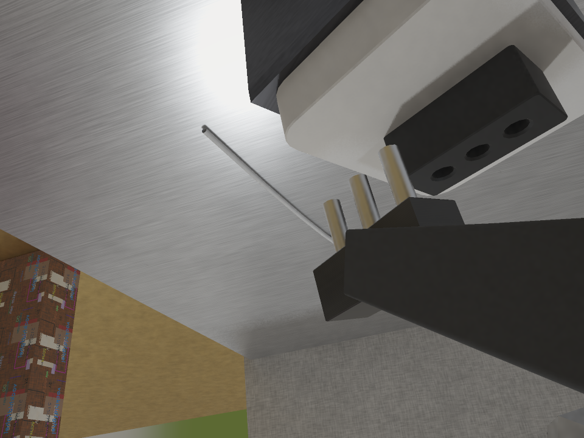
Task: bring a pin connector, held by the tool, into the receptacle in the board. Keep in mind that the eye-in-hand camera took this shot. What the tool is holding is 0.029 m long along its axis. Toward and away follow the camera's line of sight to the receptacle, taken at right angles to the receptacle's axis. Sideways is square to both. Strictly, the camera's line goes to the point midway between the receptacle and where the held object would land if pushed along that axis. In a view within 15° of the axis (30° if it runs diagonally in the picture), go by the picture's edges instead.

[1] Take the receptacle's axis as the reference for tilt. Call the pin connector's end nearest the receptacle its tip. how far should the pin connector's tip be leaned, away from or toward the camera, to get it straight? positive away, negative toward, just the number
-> +3°
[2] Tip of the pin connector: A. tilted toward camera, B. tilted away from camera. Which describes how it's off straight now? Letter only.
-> A
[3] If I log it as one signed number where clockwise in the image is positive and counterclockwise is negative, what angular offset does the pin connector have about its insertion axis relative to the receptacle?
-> -12°
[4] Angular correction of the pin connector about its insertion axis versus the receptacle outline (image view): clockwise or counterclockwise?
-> clockwise
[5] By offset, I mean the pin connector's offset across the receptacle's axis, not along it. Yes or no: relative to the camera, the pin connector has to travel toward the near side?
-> No
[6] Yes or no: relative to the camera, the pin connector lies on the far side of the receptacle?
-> No
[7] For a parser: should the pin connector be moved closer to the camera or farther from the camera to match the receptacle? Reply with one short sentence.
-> It should be moved farther from the camera.
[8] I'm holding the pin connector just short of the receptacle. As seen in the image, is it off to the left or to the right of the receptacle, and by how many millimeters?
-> To the left, 31.0 mm
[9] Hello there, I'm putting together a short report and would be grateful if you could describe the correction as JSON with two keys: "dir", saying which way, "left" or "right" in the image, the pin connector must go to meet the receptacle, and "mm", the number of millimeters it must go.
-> {"dir": "right", "mm": 31.0}
